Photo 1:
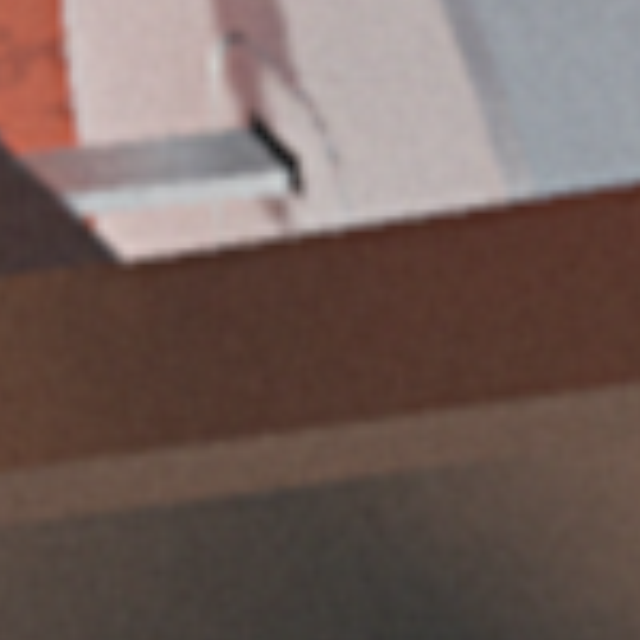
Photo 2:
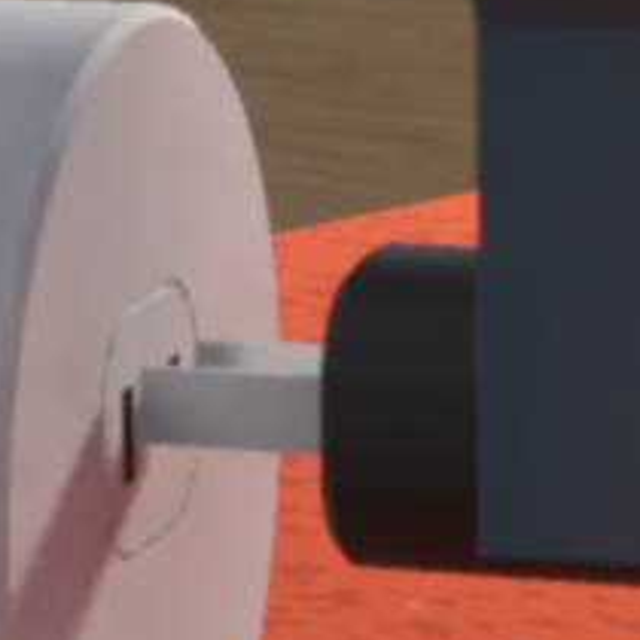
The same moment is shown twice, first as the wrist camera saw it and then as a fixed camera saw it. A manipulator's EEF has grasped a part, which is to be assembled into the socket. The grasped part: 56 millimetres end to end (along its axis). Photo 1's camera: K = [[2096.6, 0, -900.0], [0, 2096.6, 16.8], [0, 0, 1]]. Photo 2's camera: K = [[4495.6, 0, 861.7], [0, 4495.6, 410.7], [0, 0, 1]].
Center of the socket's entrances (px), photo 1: (278, 240)
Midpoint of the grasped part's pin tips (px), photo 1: (267, 246)
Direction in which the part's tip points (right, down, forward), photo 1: [0.98, -0.13, -0.15]
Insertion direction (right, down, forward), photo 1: [0.97, -0.18, -0.16]
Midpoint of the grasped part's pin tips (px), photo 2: (167, 389)
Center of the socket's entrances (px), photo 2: (151, 418)
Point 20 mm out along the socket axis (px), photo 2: (387, 430)
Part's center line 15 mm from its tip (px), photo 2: (342, 400)
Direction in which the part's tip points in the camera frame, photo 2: [-0.98, -0.06, 0.19]
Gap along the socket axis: 1.8 mm
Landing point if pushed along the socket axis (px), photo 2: (146, 388)
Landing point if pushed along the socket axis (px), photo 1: (297, 241)
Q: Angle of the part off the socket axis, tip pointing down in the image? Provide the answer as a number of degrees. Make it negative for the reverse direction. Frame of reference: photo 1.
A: 3
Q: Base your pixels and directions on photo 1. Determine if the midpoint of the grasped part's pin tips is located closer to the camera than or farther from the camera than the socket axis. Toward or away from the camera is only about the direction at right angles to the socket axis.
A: Closer
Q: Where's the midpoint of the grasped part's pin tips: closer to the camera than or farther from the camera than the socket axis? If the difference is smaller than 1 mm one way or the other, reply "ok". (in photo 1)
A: Closer
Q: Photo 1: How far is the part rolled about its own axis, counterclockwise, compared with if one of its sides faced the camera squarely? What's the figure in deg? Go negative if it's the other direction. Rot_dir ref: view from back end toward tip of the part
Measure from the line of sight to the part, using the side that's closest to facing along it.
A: -32
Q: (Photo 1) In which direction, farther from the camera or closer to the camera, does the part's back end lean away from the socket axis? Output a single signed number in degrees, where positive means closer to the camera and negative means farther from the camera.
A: 1
